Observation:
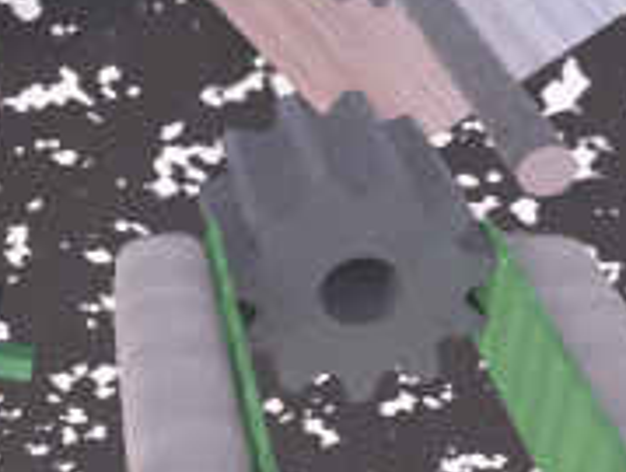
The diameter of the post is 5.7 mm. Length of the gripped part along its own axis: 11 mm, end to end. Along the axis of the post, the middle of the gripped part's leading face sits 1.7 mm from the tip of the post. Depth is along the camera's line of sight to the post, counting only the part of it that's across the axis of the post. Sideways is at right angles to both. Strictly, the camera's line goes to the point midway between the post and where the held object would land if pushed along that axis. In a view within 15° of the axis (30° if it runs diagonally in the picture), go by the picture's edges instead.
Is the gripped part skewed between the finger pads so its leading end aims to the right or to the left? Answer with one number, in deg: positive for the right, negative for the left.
-1
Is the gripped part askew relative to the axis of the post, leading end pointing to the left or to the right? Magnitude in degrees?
2° left
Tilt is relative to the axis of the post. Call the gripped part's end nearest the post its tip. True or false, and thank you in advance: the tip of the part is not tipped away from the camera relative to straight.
False
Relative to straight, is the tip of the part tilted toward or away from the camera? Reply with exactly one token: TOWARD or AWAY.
AWAY
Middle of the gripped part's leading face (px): (319, 194)
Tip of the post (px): (547, 171)
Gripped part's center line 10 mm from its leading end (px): (357, 282)
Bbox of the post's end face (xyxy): [517, 146, 578, 195]
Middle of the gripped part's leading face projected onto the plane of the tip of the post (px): (314, 180)
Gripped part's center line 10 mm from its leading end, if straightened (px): (355, 287)
